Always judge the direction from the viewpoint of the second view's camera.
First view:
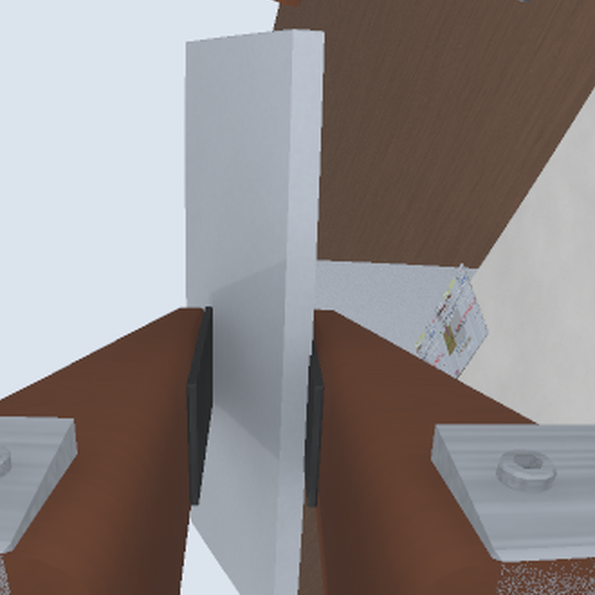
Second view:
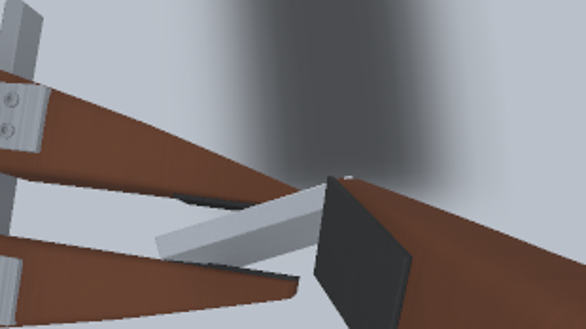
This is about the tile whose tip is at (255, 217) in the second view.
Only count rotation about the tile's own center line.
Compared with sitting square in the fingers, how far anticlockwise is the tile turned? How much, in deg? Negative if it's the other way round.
25
